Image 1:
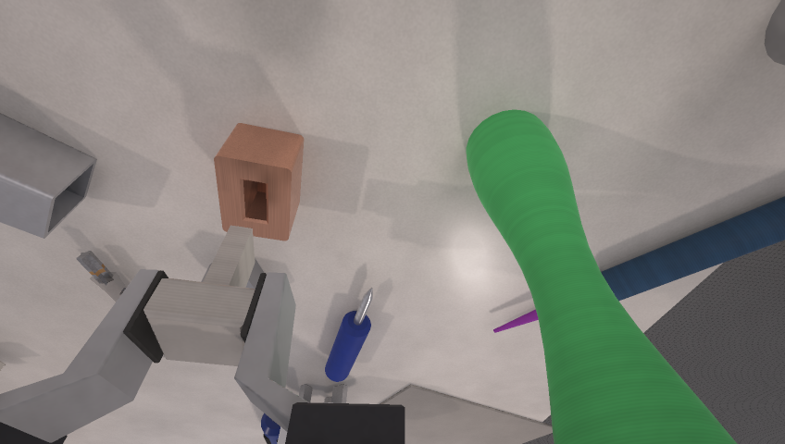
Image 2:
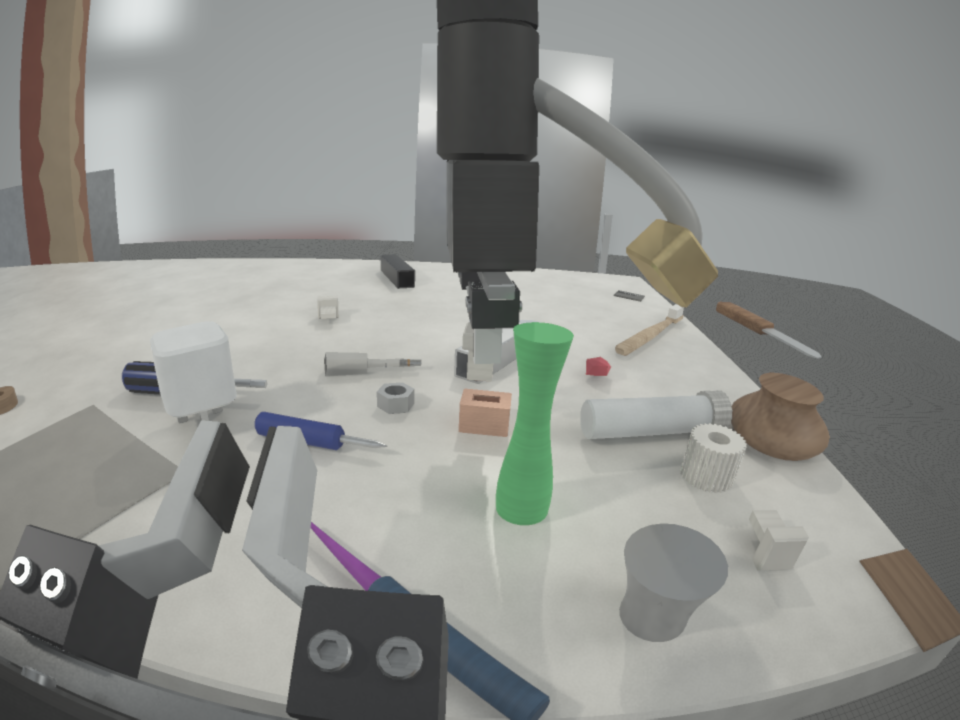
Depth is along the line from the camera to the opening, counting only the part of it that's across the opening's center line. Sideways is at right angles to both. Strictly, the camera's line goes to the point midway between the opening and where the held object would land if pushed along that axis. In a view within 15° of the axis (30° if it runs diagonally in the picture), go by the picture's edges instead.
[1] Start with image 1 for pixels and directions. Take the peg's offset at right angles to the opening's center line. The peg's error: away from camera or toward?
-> Away from the camera.
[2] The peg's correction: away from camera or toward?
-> Toward the camera.
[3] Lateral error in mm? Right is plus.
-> 1.6 mm
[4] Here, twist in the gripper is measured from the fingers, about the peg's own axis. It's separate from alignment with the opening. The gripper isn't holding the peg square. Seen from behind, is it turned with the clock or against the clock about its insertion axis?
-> It's turned with the clock.
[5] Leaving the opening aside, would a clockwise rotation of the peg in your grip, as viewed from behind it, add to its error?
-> Yes
